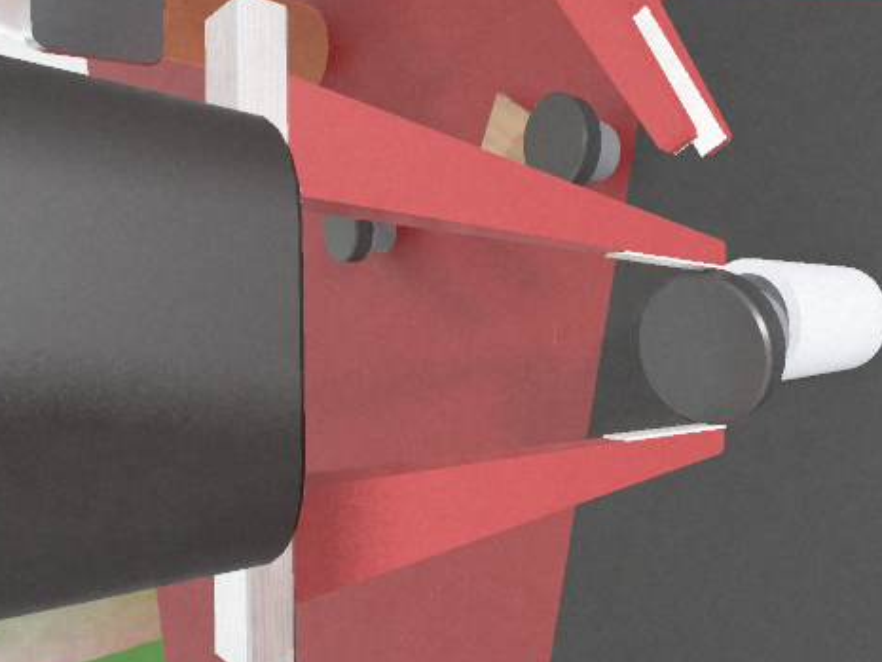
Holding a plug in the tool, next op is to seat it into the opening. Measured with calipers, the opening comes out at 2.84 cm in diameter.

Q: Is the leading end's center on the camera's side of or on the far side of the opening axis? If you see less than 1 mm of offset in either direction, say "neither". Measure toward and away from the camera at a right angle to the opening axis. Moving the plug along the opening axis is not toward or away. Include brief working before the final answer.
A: Leading end at (749, 331), opening at (746, 322)
Gap along the axis ≈ 3.5 mm
Pushed straight in, it lands at (756, 331)
Its miss has a component of 9.1 px towards the camera
Scale that way ≈ 2.88 px/mm
Offset = 9.1 / 2.88 = 3.2 mm
=> camera's side
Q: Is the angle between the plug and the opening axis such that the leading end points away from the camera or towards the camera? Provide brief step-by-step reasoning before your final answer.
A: Leading end at (749, 331)
20 mm back along its center line: (713, 346)
If it were straight, that would be at (706, 334)
The difference has a component of 5.9 px towards the camera
At about 3.06 px/mm, that's 5.9 / 3.06 = 1.9 mm
Its rear end leans asin(1.9 / 20) = 5° that way, so its leading end points away from the camera
=> away
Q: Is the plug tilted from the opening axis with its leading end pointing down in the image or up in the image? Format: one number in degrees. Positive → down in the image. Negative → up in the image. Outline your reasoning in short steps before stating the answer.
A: Leading end at (749, 331)
20 mm back along its center line: (713, 346)
If it were straight, that would be at (706, 334)
The difference has a component of 12.5 px down in the image
At about 3.86 px/mm, that's 12.5 / 3.86 = 3.2 mm
Its rear end leans asin(3.2 / 20) = 9° that way, so its leading end points up in the image
=> -9
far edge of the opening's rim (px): (707, 324)
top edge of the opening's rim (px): (744, 273)
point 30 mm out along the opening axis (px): (679, 325)
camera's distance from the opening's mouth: 20.3 cm
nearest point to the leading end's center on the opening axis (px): (739, 322)
